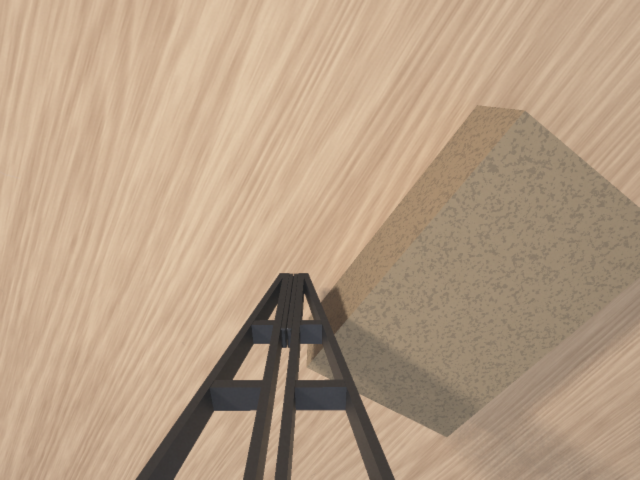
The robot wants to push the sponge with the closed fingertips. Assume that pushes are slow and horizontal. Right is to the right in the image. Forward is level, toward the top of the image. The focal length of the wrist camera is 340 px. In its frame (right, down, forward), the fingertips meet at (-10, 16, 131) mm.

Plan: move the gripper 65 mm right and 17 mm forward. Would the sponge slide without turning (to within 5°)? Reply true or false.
false

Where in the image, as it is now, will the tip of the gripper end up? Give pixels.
(470, 240)
